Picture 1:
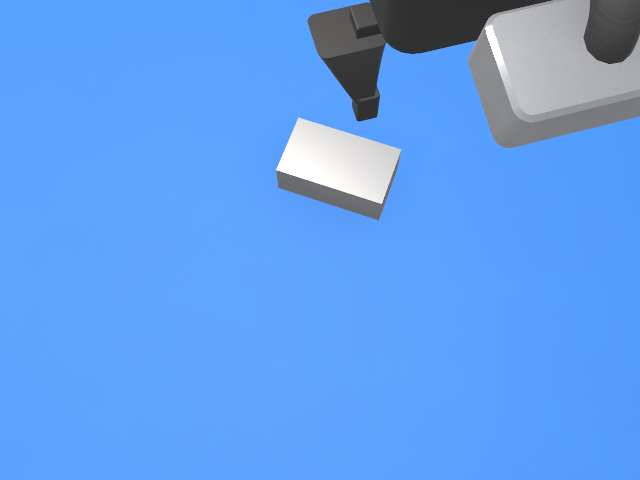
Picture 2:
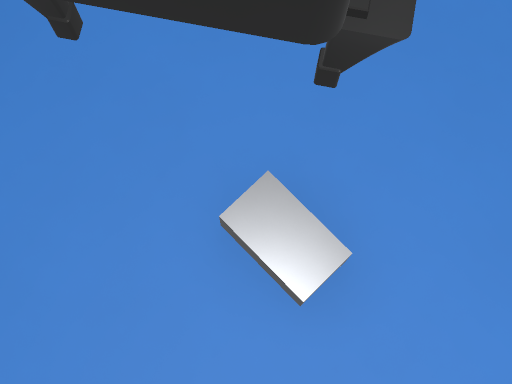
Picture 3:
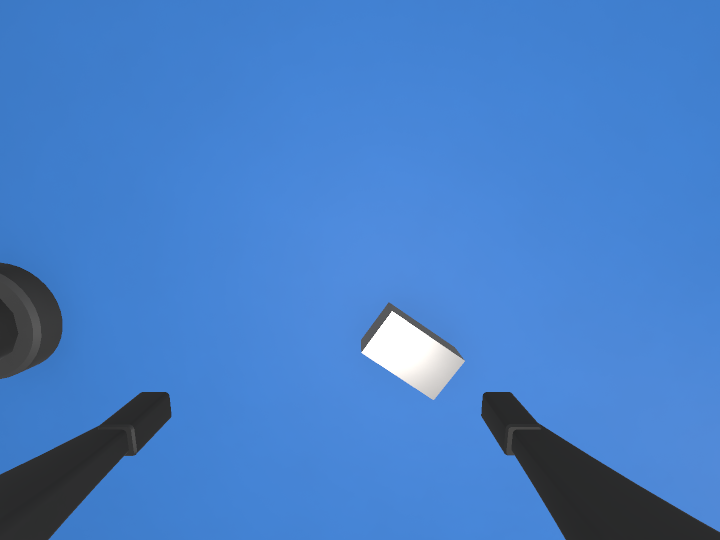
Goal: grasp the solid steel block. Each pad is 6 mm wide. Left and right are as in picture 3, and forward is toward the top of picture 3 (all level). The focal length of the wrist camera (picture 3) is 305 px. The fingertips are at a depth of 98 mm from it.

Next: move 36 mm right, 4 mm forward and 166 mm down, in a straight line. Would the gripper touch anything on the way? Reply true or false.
true

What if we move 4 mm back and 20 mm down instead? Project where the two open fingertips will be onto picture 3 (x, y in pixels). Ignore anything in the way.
(203, 384) and (460, 384)

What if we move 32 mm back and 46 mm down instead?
(235, 409) and (439, 409)

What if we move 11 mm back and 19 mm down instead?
(203, 402) and (460, 402)

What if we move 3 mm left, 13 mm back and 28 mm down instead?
(208, 393) and (446, 393)
